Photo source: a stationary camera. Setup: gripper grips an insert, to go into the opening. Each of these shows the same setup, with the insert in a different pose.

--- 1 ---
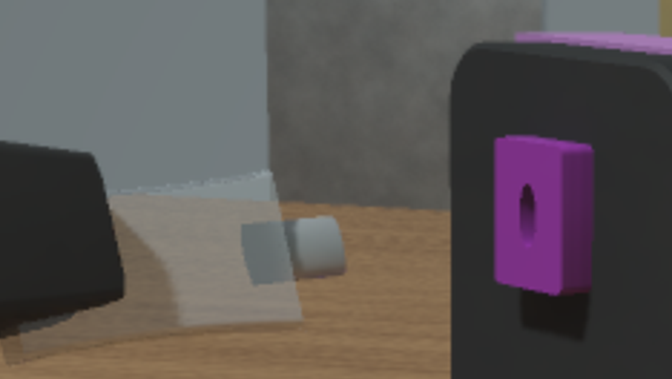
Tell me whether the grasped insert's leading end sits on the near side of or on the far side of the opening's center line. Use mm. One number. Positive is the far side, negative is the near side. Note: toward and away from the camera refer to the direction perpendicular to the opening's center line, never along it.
+2.5

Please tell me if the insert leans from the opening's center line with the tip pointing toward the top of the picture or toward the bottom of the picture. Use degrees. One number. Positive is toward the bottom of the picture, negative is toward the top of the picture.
-2

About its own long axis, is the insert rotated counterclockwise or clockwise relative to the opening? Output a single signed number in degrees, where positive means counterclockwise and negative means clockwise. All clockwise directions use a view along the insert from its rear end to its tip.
+18

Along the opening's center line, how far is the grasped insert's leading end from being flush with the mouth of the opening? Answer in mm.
21.4 mm

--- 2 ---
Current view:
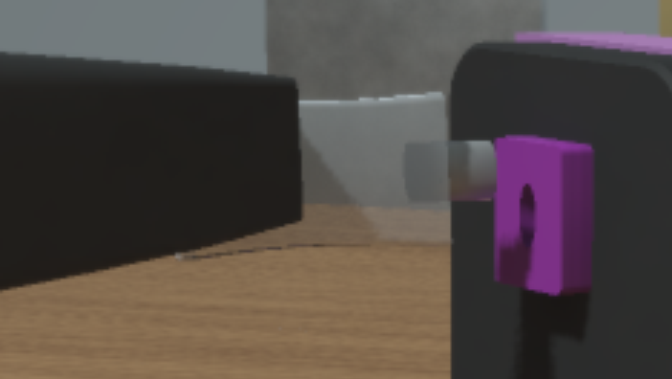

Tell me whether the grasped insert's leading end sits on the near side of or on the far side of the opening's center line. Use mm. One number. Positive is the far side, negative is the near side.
-1.8

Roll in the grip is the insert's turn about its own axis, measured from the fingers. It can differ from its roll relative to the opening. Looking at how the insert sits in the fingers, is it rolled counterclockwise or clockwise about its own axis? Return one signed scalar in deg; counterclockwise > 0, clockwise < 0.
+4

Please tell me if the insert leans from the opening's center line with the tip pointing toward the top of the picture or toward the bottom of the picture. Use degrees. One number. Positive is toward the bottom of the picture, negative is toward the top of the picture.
+1

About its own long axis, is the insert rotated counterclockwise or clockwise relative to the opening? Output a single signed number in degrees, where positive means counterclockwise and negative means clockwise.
+5

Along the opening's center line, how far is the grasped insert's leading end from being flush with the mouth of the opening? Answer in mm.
5.3 mm

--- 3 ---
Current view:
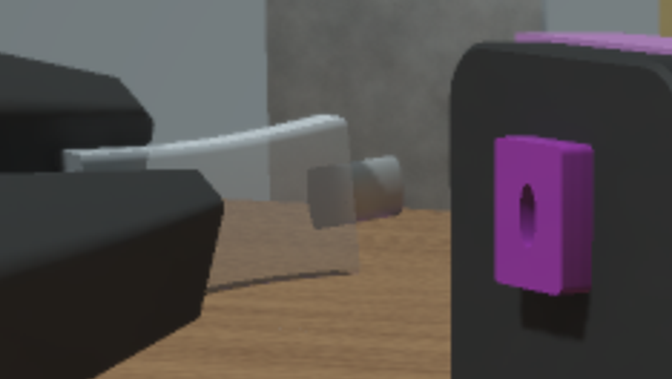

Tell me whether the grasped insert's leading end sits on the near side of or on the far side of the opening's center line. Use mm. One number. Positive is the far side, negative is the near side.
-0.8

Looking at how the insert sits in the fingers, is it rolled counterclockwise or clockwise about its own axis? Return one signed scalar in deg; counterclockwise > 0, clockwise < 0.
+27

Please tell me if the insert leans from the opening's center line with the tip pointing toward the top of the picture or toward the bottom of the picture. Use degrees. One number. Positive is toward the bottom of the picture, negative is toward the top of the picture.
-6

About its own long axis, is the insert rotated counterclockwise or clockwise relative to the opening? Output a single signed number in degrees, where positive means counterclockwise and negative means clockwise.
-1

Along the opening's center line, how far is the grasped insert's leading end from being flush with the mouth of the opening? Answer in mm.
16.1 mm

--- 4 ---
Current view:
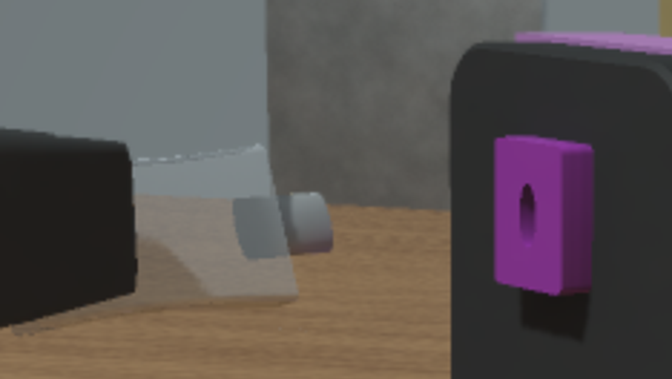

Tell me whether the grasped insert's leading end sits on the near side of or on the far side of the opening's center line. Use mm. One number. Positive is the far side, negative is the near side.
+3.1

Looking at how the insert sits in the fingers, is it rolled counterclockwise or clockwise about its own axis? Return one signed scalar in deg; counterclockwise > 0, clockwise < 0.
+16

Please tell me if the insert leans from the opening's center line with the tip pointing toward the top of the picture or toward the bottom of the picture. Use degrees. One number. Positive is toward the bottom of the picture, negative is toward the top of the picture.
-1

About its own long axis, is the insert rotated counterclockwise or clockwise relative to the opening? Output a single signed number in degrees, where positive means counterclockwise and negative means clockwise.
+18

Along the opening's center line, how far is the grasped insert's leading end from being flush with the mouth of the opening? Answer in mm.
22.3 mm

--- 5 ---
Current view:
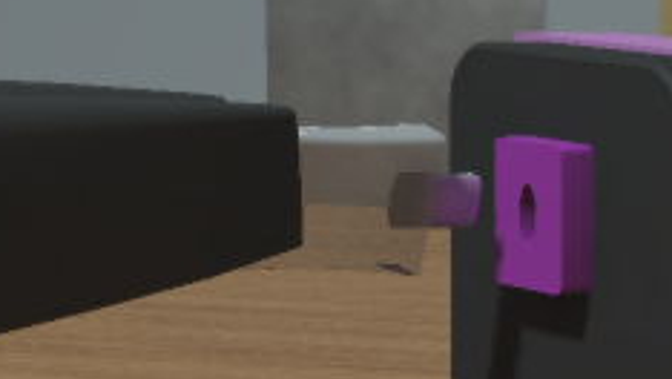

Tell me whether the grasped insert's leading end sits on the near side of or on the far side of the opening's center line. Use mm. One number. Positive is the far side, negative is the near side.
+6.0

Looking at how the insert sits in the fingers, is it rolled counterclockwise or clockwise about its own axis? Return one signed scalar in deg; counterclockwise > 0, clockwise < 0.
-14

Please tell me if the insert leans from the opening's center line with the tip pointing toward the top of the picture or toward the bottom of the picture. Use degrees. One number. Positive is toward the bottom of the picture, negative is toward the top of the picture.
+3

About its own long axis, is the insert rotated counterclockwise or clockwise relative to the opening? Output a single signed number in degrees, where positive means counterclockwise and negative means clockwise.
-14

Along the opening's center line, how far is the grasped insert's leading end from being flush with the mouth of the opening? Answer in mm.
2.4 mm

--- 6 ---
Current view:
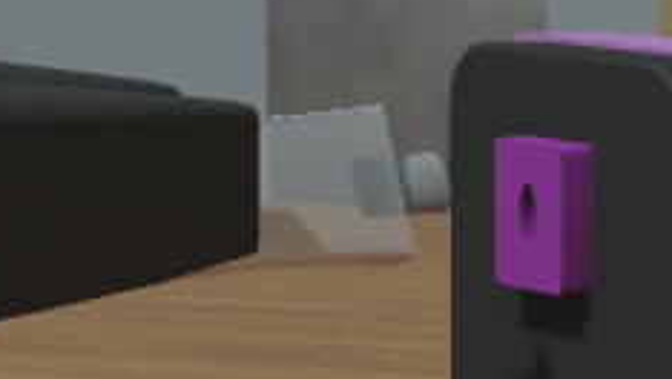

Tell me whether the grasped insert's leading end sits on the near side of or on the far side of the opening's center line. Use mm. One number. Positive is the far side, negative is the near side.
-2.0

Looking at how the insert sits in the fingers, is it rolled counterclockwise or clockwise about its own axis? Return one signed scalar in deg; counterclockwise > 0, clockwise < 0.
+22

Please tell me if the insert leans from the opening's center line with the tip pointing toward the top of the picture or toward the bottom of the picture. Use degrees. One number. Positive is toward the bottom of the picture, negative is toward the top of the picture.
-1

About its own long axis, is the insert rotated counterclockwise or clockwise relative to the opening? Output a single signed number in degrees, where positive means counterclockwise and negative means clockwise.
+20

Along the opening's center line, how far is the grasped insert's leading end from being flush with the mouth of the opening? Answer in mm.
11.6 mm

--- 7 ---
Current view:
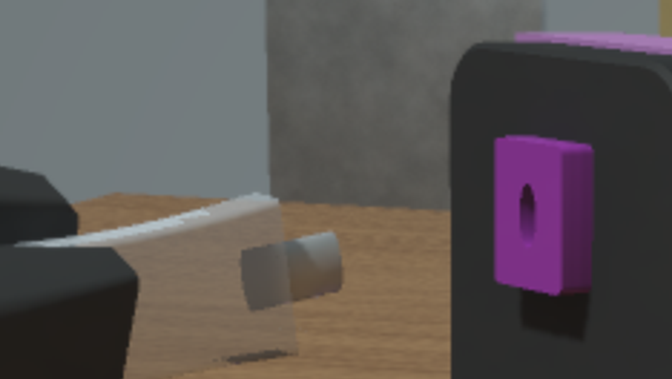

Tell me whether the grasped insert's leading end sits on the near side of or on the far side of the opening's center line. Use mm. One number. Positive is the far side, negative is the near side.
-2.9

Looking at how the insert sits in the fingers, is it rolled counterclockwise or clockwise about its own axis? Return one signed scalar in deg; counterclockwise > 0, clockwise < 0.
+20

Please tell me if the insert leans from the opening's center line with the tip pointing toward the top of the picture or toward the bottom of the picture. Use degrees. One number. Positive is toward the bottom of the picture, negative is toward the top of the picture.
-8

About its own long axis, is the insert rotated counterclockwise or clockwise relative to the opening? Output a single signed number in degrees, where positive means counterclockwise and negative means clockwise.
-3

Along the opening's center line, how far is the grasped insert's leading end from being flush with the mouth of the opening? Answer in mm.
25.1 mm

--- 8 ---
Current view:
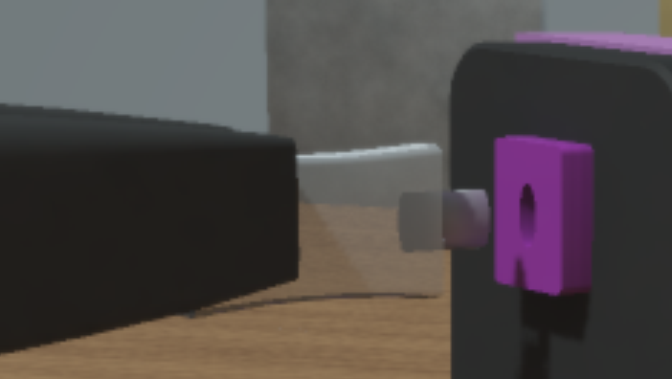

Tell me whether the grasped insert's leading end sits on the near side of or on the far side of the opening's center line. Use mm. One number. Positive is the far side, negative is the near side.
0.0

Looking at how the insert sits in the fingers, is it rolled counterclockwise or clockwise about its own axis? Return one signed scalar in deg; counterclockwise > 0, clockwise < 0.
0

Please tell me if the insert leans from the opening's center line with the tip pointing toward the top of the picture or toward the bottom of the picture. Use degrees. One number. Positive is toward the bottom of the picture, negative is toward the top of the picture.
0

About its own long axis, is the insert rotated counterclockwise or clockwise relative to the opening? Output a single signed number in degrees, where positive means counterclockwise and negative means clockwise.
0

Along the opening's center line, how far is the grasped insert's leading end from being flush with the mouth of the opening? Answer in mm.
5.5 mm
